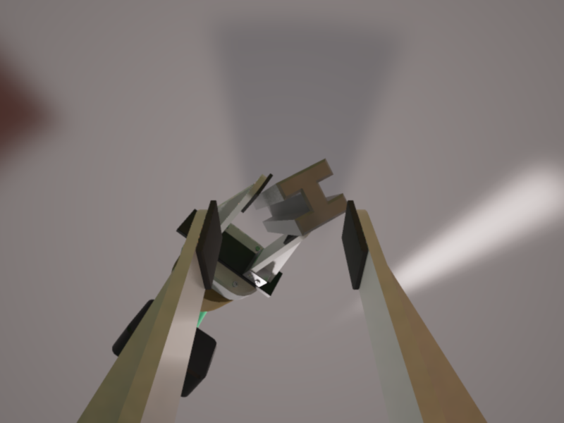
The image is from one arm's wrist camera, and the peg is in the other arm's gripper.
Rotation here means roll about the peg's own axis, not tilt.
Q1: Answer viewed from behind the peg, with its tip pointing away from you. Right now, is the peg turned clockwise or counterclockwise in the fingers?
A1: counterclockwise

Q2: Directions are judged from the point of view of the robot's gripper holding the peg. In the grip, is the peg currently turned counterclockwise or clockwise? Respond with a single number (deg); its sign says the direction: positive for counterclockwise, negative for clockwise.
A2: 25

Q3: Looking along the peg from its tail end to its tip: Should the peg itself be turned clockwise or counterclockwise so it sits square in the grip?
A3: clockwise
